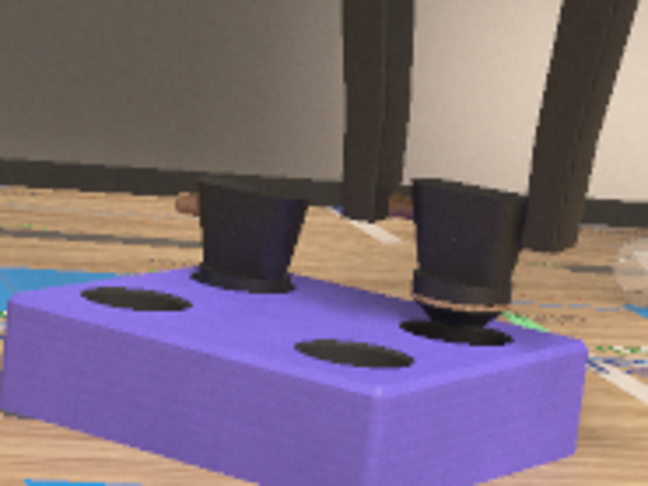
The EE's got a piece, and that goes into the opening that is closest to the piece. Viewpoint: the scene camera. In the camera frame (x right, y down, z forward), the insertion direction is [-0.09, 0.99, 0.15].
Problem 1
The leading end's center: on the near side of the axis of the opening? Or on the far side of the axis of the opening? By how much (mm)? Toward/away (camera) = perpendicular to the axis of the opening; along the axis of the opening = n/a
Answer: Unclear from this view: somewhere between 7.0 mm to the near side and 11.0 mm to the far side. I'd look again from closer, or from another side.

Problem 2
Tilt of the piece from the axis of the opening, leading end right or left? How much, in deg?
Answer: 0°

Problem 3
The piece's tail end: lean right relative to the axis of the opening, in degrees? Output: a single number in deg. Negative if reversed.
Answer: 0

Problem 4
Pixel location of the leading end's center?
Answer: [457, 320]

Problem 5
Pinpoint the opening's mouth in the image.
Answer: [456, 332]

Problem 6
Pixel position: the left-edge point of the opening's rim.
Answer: [403, 325]

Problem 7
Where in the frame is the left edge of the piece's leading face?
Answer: [430, 317]

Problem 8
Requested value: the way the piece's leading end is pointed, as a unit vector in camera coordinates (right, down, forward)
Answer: [-0.09, 0.99, 0.15]

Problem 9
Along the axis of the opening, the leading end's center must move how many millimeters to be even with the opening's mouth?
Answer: 2.8 mm

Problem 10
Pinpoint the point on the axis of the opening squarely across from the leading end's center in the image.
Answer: [457, 320]

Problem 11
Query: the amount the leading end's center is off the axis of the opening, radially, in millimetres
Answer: 0.0
